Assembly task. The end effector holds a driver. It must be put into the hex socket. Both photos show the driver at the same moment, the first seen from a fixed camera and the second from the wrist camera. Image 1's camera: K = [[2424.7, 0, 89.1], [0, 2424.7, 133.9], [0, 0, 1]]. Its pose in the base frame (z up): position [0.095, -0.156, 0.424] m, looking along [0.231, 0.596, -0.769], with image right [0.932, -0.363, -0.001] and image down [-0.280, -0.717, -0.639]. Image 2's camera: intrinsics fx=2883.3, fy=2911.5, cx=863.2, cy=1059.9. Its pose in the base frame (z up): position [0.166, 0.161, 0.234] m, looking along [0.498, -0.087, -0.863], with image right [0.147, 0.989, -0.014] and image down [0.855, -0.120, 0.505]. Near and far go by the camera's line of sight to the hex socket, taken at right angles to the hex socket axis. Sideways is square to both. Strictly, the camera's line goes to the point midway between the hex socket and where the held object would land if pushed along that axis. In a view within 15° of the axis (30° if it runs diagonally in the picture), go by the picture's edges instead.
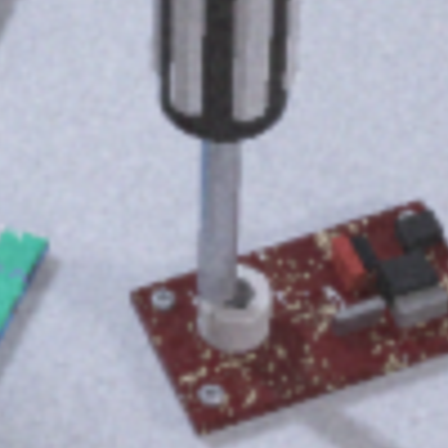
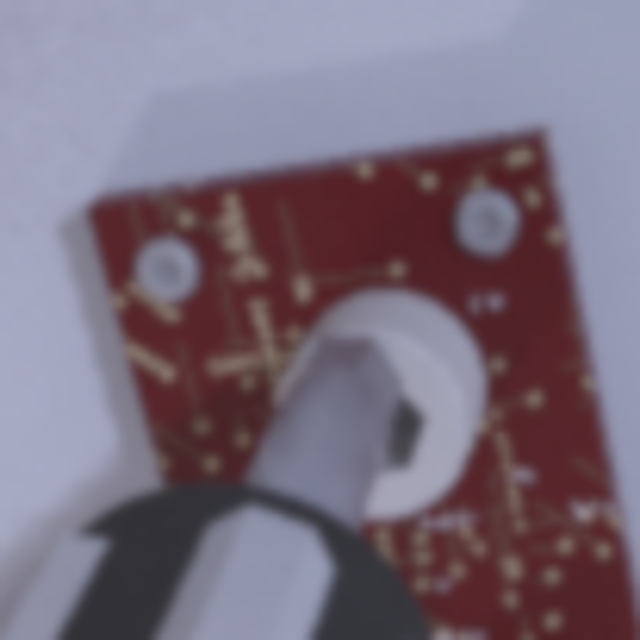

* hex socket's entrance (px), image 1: (235, 292)
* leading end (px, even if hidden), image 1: (216, 291)
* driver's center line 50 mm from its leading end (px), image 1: (222, 127)
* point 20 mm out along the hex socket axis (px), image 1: (240, 234)
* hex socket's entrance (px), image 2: (371, 426)
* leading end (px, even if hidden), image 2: (351, 380)
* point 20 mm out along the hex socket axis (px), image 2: (326, 515)
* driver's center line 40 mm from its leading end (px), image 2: (278, 567)
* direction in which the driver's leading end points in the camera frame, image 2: [-0.04, -0.50, 0.86]
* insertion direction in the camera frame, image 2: [0.01, -0.51, 0.86]
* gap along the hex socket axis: 2.7 mm
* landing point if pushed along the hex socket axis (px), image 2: (357, 369)
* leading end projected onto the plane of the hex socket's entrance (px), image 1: (216, 299)

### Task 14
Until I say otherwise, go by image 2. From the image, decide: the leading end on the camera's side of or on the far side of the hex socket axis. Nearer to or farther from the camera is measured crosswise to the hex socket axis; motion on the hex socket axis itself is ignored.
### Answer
camera's side

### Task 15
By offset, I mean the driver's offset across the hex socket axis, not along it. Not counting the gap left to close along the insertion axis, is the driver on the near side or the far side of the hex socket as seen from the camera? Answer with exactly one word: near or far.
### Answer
near

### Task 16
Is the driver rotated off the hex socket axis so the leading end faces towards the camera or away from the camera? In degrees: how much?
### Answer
away, 1.8 degrees

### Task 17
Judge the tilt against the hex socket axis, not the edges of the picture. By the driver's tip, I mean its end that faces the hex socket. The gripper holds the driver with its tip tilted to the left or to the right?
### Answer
The tip is tilted to the left.

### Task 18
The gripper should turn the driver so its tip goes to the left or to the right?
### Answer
So the tip goes to the right.

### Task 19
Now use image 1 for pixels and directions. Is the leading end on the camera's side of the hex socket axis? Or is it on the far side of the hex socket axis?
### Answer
camera's side

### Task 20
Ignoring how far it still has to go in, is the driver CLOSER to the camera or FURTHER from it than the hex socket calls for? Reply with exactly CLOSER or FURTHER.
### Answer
CLOSER
